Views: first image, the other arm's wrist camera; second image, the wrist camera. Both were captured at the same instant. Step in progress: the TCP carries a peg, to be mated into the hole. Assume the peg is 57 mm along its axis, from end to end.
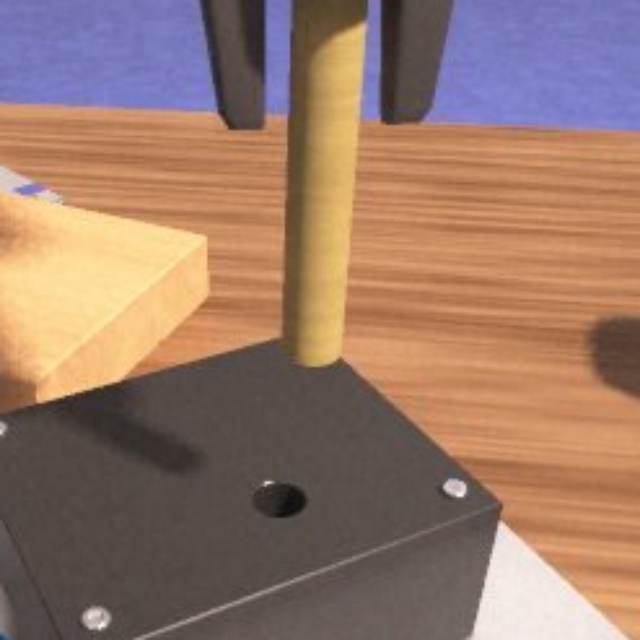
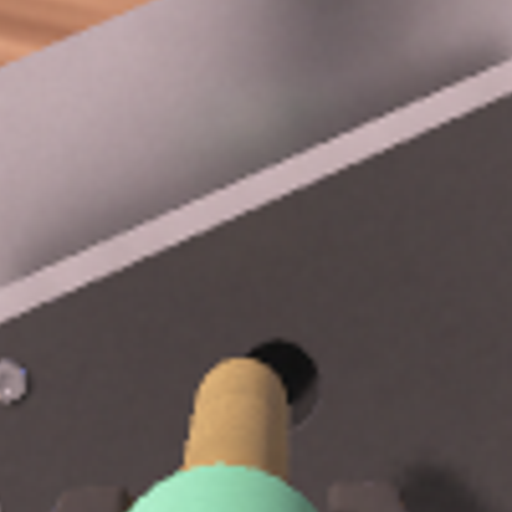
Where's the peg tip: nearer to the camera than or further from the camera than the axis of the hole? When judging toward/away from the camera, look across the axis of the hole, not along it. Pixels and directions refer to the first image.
nearer
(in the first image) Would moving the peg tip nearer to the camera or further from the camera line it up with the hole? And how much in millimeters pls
4.5 mm further
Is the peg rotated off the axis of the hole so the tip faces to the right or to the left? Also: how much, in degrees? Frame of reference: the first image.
0 degrees
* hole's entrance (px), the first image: (278, 498)
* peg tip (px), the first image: (310, 353)
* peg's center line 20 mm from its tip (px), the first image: (318, 210)
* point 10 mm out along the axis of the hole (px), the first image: (280, 448)
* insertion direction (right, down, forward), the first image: [0.01, 0.76, 0.65]
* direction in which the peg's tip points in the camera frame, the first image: [0.01, 0.77, 0.64]
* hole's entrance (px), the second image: (278, 386)
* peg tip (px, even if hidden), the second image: (241, 406)
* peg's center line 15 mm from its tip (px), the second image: (237, 456)
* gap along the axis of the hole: 29.8 mm
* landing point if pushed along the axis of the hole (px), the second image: (249, 334)
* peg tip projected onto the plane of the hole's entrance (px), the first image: (301, 518)
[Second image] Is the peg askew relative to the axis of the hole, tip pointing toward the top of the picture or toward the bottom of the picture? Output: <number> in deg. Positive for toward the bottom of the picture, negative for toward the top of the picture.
0
